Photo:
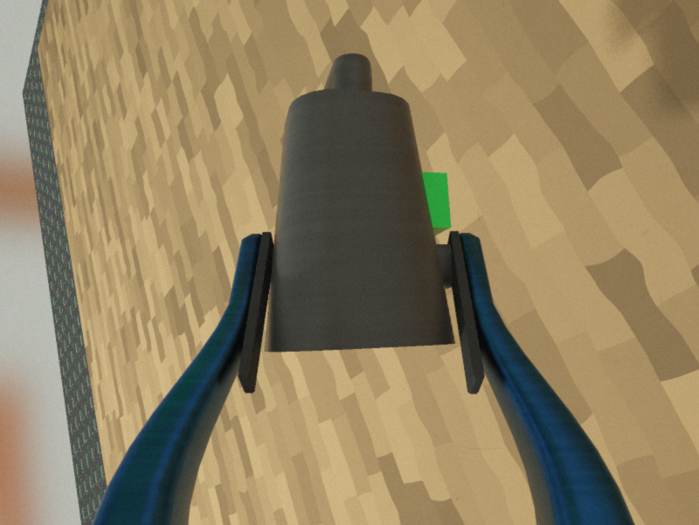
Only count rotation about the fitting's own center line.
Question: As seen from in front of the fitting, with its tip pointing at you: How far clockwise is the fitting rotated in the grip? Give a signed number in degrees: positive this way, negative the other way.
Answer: -15
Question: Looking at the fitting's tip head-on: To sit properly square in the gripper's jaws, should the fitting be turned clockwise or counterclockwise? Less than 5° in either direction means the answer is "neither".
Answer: clockwise
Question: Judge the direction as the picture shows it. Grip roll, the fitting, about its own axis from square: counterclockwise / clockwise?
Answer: clockwise
